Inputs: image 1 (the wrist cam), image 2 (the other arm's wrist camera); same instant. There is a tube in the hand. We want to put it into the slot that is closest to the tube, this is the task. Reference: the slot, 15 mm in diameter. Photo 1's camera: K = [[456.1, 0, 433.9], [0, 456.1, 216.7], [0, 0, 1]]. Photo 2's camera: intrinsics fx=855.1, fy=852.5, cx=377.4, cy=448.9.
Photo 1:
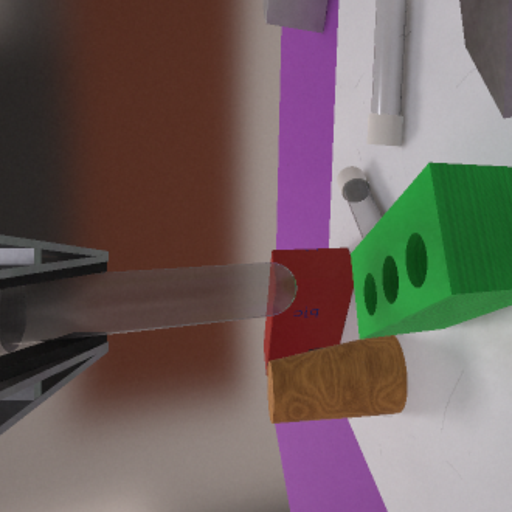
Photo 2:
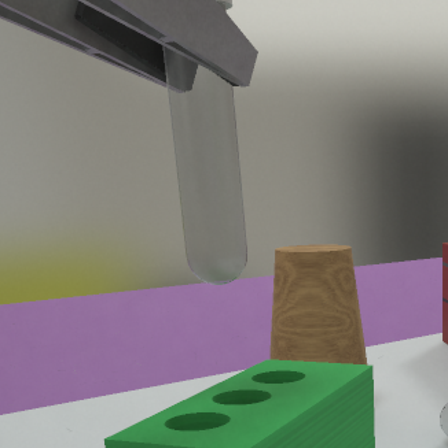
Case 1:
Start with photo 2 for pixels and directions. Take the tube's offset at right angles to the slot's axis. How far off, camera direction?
3 mm too close to the camera.

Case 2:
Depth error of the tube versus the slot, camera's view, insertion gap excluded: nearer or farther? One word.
nearer

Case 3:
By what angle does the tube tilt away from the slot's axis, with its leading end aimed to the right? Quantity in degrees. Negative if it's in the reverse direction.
1.1

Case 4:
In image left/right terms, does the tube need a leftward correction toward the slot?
No

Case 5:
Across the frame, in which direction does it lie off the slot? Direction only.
left
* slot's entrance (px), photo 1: (390, 279)
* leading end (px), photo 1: (295, 286)
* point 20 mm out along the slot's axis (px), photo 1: (325, 283)
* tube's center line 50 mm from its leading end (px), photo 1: (68, 306)
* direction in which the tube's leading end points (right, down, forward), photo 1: [0.90, -0.02, 0.44]
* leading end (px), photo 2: (219, 284)
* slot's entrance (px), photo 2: (241, 397)
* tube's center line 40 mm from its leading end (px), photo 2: (202, 103)
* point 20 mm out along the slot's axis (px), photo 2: (235, 318)
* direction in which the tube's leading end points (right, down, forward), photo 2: [0.04, 0.95, 0.32]
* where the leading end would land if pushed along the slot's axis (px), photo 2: (229, 401)
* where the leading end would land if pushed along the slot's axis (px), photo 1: (395, 280)
